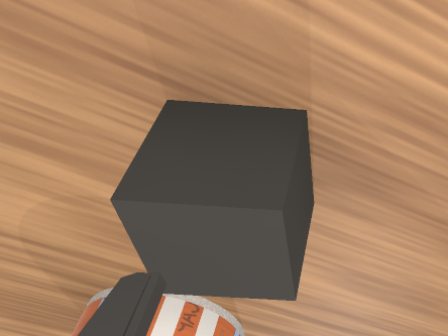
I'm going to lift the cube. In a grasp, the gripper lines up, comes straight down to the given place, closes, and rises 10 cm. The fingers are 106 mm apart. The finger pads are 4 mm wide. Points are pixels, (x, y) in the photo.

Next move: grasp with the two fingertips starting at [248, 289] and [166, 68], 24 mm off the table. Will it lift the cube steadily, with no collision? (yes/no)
yes
